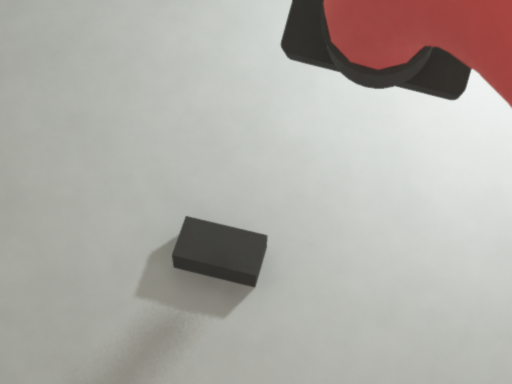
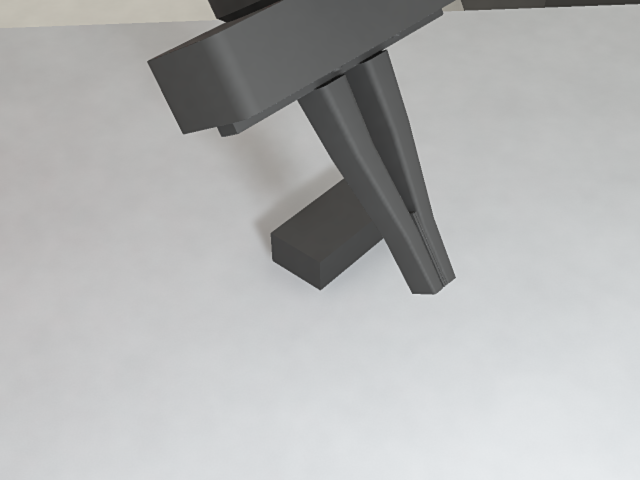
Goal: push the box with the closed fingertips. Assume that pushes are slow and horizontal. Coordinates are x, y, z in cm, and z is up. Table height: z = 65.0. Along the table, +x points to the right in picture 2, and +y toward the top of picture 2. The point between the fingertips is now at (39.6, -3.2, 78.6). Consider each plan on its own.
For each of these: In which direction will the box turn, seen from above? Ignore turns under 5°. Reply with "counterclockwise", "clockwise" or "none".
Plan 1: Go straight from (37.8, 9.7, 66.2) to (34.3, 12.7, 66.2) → clockwise
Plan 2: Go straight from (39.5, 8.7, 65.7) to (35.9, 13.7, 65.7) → none
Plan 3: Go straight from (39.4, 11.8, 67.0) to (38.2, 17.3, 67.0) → counterclockwise
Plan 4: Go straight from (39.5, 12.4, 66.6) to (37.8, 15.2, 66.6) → counterclockwise
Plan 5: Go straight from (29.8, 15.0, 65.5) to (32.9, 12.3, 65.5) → counterclockwise
